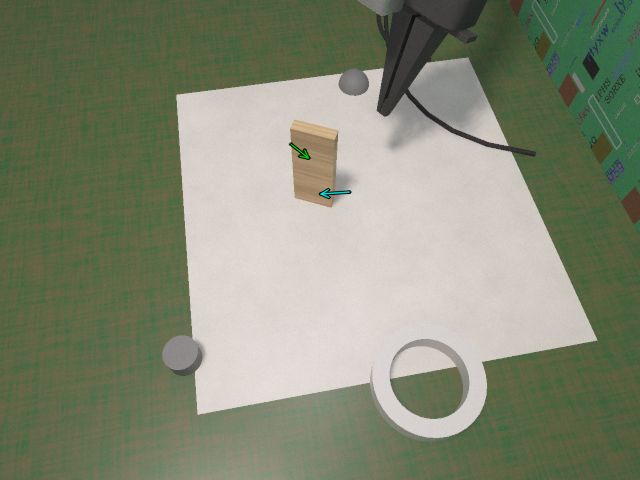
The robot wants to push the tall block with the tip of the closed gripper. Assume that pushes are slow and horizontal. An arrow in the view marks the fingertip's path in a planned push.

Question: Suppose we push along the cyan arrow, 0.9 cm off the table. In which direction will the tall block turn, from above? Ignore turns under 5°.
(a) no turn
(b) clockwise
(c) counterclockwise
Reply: b
